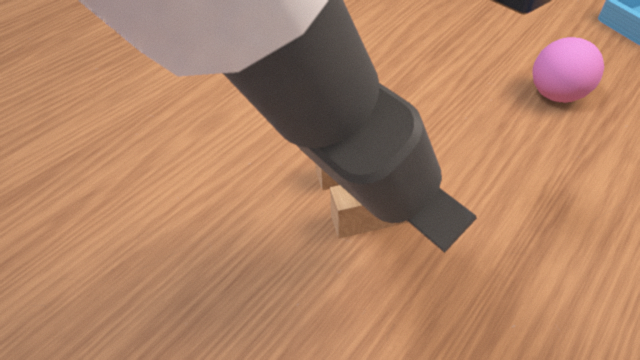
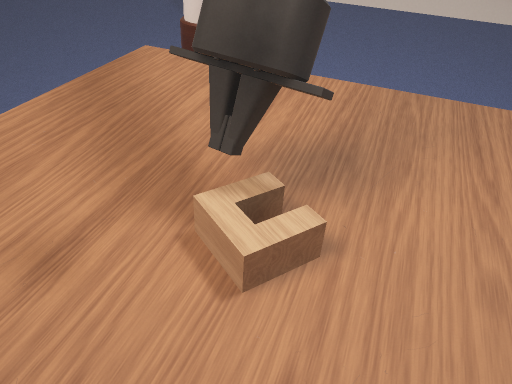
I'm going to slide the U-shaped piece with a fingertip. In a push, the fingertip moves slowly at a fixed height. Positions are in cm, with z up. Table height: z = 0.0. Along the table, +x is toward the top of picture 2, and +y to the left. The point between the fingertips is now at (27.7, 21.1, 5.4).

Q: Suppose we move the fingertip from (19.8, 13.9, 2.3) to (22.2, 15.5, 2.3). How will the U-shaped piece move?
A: It slides, and turns counterclockwise by about 20° (seen from above).
